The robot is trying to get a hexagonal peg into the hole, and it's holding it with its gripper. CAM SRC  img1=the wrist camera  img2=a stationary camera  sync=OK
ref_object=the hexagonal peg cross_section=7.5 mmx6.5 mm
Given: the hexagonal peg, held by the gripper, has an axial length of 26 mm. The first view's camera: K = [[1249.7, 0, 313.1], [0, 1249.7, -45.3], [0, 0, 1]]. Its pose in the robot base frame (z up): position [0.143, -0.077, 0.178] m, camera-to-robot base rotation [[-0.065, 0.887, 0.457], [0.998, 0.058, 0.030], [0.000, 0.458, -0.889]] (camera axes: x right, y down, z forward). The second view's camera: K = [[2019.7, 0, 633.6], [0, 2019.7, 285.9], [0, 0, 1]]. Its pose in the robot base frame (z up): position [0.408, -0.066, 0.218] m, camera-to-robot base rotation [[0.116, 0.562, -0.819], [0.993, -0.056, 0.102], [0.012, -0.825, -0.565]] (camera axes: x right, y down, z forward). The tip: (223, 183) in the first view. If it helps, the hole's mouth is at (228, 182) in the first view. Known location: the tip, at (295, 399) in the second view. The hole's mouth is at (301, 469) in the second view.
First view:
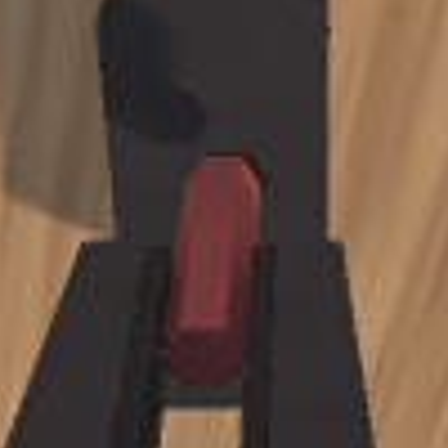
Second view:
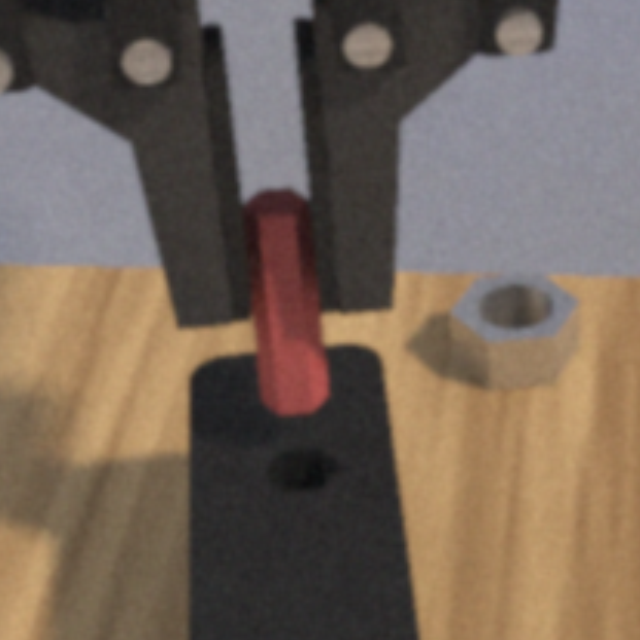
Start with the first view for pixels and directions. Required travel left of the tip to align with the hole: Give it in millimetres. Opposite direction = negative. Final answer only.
-0.5
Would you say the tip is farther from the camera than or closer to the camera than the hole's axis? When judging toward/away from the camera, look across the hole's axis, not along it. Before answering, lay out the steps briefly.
The first view: tip at (223, 183), hole at (228, 182)
The second view: tip at (295, 399), hole at (301, 469)
Let g be the gap along the axis, d the offset away from the first view's camera, and s the offset to the right in the first view
s ≈ -0.5 mm
In the first view it looks 0.1 mm out along the axis: 0.61 g + 0.79 d = 0.1
In the second view it looks 8.0 mm out along the axis: 0.78 g - 0.63 d - 0.08 s = 8.0
Solving: g = 6.3 mm, d = -4.8 mm
=> Closer
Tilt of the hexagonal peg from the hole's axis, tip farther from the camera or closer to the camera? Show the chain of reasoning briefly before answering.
Tip at (223, 183)
20 mm back along its center line: (208, 312)
If it were straight, that would be at (209, 325)
The difference has a component of 12.5 px closer to the camera
At about 8.71 px/mm, that's 12.5 / 8.71 = 1.4 mm
Its rear end leans asin(1.4 / 20) = 4° that way, so its tip points farther from the camera
=> Farther
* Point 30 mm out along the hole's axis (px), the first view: (207, 398)
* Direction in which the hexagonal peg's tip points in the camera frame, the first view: [0.00, -0.39, 0.92]
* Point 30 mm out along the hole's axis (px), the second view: (278, 250)
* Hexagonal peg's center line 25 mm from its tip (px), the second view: (276, 207)
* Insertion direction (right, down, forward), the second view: [-0.01, 0.82, 0.57]
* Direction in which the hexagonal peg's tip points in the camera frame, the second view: [0.00, 0.86, 0.51]
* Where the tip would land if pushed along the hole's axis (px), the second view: (300, 443)
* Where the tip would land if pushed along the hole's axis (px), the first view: (227, 145)
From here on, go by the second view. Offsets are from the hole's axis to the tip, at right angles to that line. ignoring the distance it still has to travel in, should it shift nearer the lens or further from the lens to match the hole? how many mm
nearer the lens, 4.8 mm
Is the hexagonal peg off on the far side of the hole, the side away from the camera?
Yes
